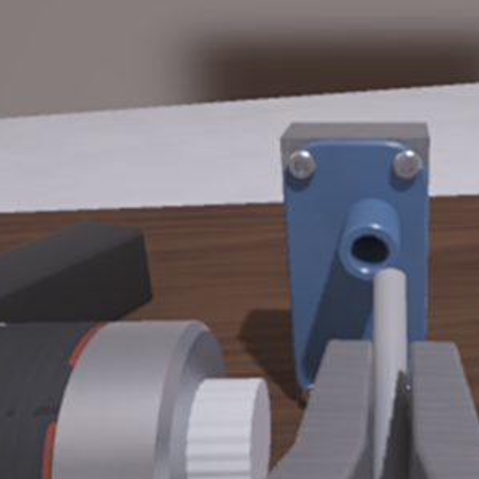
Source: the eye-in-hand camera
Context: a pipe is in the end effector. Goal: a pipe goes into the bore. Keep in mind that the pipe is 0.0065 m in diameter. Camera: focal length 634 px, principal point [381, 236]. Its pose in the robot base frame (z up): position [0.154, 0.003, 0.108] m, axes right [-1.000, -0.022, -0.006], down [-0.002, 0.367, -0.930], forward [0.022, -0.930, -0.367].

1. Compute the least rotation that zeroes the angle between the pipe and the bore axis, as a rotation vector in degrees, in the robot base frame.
[31, 0, -1]

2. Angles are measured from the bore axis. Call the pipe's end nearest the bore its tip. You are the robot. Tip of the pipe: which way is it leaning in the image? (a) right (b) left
b

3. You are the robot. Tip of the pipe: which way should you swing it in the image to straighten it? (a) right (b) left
a

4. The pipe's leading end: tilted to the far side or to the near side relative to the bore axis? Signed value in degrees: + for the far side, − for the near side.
-31

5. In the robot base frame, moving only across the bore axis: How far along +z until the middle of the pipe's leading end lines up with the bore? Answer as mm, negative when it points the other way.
0

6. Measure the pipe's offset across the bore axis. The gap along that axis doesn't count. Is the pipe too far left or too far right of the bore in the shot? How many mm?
Right, 5 mm

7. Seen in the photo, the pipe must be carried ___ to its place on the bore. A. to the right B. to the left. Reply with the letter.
B

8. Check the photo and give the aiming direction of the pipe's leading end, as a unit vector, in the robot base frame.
[0.01, -0.86, 0.52]

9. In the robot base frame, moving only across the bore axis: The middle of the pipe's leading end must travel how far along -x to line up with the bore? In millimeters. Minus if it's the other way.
-5
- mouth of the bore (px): [368, 253]
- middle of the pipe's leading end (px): [389, 277]
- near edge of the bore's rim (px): [369, 236]
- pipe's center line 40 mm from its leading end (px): [390, 471]
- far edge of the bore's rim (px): [367, 270]
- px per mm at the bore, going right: 4.4
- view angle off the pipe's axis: 56 deg
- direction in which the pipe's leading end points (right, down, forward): [0.00, -0.79, 0.61]
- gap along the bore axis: 12 mm
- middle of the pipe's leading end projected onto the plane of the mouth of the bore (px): [390, 254]
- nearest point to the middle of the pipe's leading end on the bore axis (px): [366, 276]
